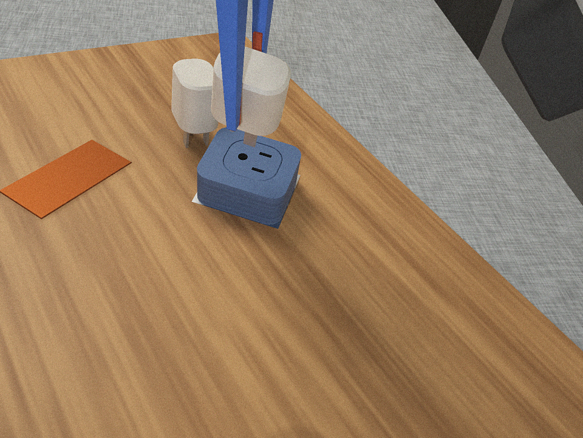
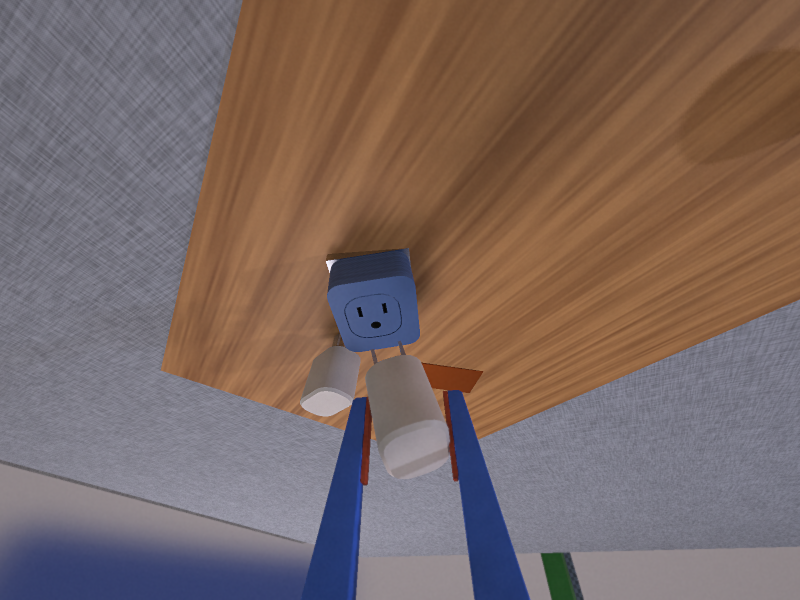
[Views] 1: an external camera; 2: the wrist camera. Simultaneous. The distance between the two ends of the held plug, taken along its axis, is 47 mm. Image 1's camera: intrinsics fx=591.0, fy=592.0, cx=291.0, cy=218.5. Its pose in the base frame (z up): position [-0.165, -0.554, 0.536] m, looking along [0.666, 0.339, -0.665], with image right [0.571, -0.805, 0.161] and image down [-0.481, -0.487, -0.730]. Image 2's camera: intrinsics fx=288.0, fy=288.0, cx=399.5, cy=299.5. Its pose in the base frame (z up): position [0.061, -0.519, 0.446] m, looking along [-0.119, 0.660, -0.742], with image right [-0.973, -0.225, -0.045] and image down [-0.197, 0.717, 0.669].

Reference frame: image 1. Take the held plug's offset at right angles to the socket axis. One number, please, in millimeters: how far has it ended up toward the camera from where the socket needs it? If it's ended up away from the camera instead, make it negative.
+3.8 mm
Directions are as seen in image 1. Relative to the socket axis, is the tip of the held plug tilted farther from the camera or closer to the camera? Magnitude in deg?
10 degrees farther
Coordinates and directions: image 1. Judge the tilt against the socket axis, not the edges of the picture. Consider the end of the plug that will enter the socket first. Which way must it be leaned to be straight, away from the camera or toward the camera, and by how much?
Toward the camera, 10°
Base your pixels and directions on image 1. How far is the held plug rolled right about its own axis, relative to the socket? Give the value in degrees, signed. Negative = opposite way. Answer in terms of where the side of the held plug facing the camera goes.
+2
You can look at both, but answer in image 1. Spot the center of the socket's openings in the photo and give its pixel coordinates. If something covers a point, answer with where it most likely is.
(252,159)
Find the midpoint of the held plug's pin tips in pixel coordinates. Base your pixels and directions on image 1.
(243,132)
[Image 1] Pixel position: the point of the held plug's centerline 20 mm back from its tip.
(247,107)
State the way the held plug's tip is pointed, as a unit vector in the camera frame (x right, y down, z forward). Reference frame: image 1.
[-0.16, 0.49, 0.86]
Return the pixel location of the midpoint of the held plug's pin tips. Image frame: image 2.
(389,356)
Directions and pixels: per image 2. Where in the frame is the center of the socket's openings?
(374,317)
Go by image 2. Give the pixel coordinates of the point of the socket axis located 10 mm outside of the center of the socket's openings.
(374,331)
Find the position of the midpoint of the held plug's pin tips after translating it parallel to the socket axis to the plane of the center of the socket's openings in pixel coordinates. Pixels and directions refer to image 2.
(385,322)
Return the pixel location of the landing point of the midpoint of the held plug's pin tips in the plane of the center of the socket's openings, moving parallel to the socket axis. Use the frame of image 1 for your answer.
(241,163)
